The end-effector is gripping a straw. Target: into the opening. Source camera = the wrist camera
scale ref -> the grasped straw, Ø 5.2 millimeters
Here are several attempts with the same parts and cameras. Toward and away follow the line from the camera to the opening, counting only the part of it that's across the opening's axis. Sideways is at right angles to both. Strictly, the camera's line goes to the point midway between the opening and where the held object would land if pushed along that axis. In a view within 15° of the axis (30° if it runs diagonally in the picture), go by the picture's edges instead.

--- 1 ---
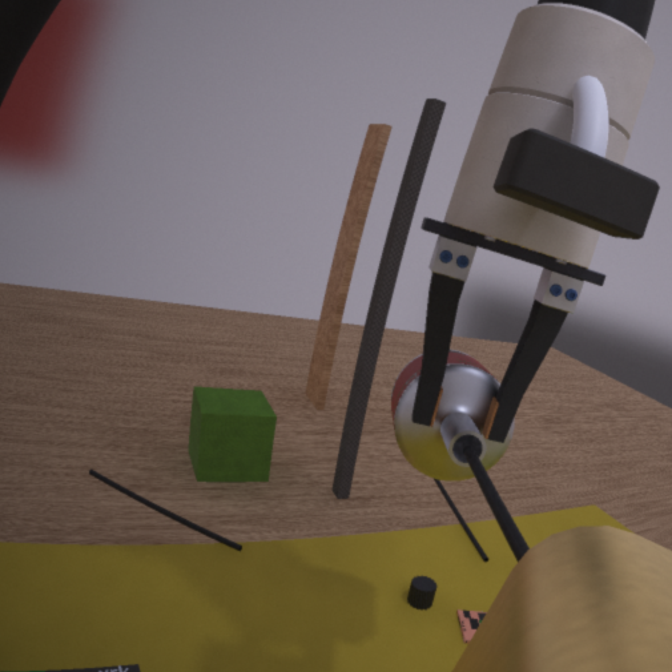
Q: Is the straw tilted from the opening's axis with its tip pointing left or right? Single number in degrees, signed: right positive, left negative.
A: 0
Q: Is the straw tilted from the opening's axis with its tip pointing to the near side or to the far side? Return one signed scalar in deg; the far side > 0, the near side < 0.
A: 0
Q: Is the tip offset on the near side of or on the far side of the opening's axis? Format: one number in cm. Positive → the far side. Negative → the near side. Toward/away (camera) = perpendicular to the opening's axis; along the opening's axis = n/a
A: 0.00
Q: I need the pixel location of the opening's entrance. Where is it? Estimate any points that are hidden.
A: [467, 448]
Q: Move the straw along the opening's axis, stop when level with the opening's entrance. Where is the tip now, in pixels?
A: [467, 448]

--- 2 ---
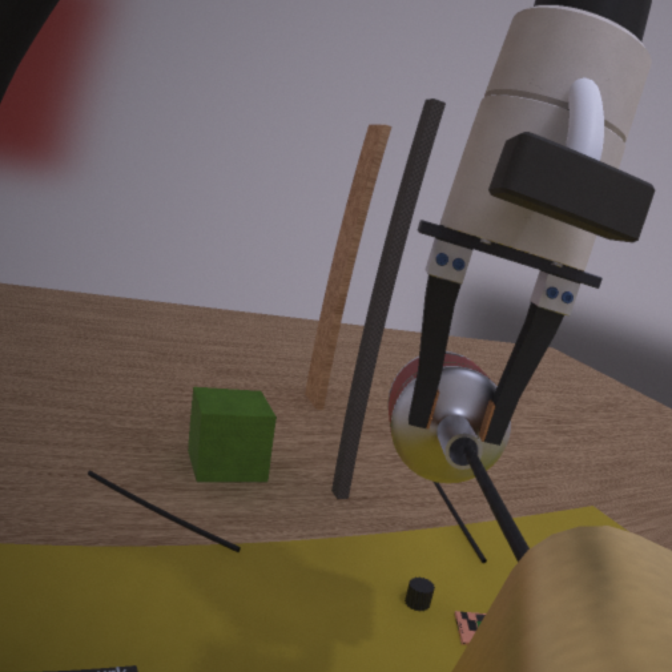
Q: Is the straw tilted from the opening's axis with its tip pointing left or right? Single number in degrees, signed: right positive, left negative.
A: 0
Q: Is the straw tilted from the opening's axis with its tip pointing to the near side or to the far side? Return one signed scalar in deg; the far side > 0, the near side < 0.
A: 0
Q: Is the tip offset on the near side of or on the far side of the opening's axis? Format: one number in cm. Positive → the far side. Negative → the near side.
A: -0.03
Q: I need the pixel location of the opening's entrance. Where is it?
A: [463, 451]
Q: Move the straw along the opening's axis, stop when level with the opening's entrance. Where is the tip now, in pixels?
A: [467, 449]

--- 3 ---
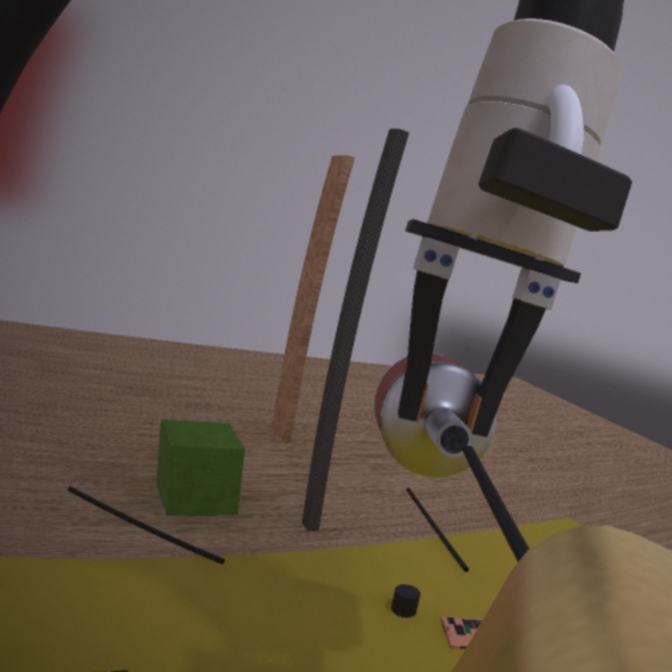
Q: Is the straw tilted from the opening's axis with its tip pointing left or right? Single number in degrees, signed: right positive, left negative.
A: 4
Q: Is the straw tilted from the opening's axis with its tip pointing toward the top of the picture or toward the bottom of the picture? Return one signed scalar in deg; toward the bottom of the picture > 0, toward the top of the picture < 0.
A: -3
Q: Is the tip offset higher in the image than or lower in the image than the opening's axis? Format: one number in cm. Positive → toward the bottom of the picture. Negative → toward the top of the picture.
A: 0.21
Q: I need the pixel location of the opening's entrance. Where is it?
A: [454, 439]
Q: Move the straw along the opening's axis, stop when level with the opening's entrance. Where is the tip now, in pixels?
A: [462, 443]

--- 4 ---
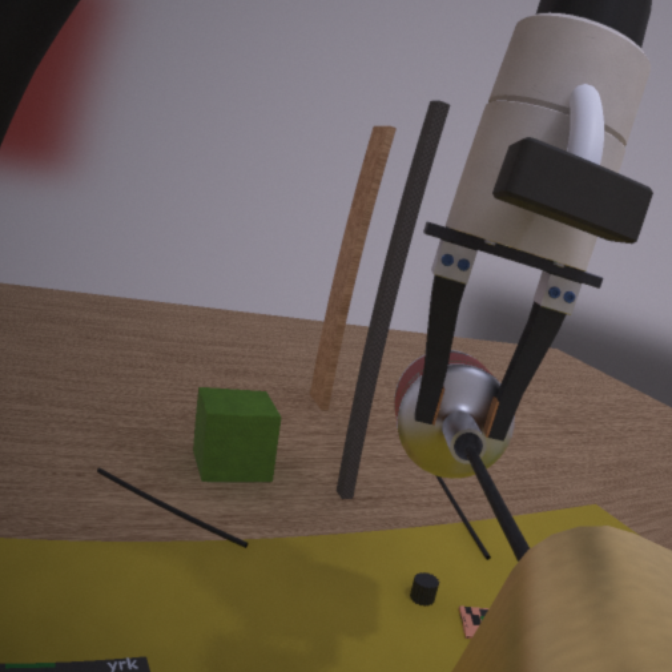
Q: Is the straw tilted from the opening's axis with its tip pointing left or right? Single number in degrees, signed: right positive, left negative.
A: 0
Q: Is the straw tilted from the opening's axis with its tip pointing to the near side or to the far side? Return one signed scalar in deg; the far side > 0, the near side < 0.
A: 0
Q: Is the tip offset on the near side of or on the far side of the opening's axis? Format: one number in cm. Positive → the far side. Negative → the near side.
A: -0.15
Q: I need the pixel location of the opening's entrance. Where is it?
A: [468, 446]
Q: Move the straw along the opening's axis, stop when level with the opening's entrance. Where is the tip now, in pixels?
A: [466, 443]

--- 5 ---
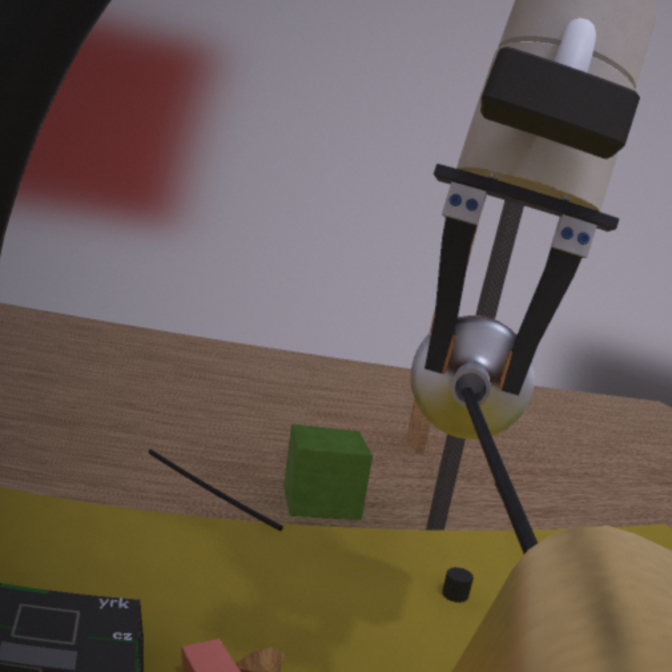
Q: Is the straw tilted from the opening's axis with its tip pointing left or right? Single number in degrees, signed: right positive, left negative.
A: -11
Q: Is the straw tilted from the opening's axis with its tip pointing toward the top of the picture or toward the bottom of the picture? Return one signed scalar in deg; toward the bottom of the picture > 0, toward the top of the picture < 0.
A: -19
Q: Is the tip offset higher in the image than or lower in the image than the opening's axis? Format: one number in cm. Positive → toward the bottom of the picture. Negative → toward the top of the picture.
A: 0.10
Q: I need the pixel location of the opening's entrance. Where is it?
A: [470, 388]
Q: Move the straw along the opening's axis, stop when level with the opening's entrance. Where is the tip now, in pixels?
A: [467, 390]

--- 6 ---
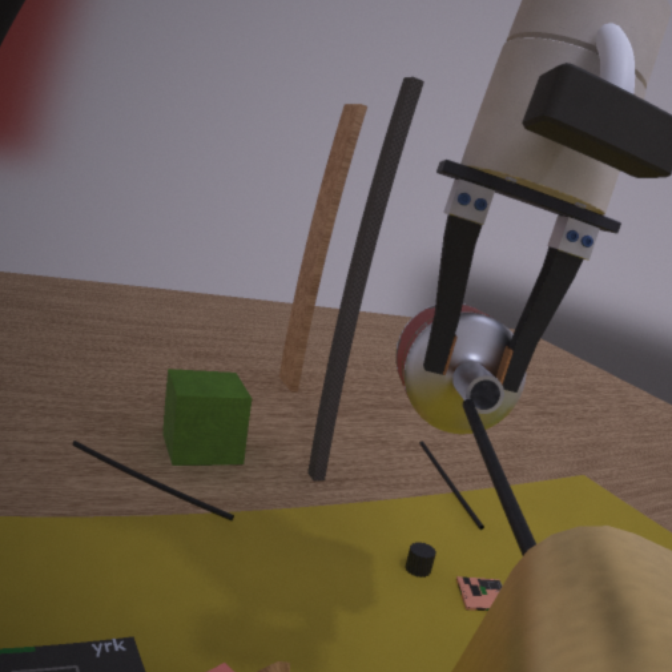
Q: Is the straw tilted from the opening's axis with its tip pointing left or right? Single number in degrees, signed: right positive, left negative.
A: 3
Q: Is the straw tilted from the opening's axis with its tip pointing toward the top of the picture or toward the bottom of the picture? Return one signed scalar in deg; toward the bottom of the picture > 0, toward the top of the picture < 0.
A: -9
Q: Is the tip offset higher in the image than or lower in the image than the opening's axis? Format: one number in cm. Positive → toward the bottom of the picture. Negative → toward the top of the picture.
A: 0.29
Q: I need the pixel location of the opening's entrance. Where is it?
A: [485, 395]
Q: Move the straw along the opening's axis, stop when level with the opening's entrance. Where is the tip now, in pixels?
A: [466, 402]

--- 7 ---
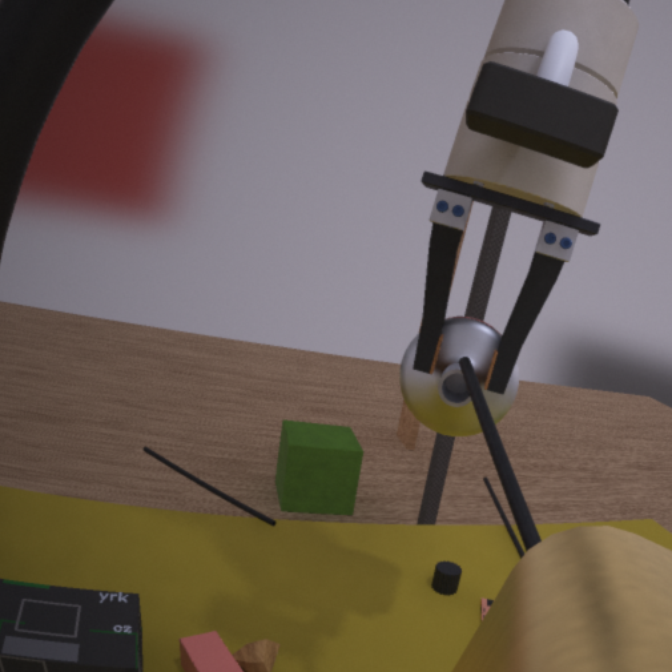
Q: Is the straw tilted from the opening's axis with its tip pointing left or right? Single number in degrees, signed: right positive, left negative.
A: -11
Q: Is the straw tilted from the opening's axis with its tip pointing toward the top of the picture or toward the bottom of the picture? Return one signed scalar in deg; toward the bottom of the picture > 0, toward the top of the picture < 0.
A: -25
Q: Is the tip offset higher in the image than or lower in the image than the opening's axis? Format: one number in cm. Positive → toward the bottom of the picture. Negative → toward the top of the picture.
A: -1.42
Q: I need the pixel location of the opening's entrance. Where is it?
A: [456, 388]
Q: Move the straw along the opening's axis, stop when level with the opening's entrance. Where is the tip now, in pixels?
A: [465, 357]

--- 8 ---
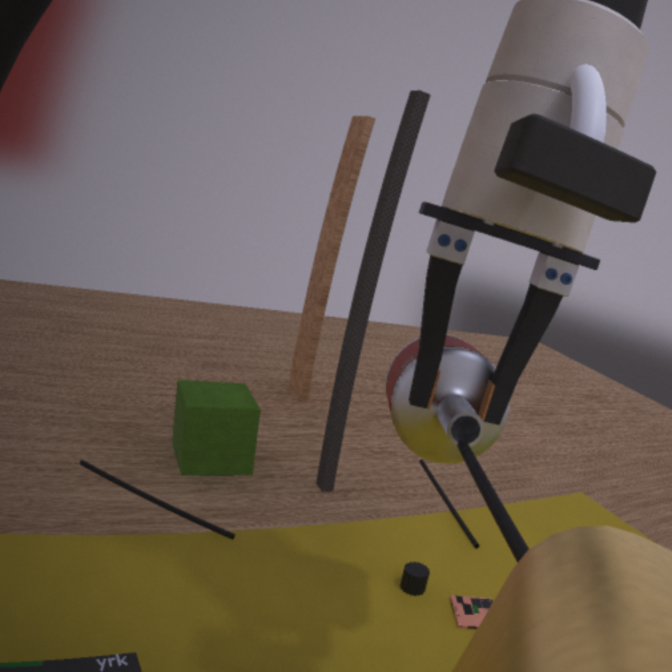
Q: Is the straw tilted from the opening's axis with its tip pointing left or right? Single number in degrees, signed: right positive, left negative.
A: 1
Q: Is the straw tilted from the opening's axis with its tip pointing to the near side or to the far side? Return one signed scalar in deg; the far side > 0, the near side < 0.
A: 0
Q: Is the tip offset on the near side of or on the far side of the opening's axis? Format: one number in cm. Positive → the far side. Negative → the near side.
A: 0.22
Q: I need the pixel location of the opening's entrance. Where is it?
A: [465, 430]
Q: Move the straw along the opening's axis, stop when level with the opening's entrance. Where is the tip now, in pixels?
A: [459, 439]
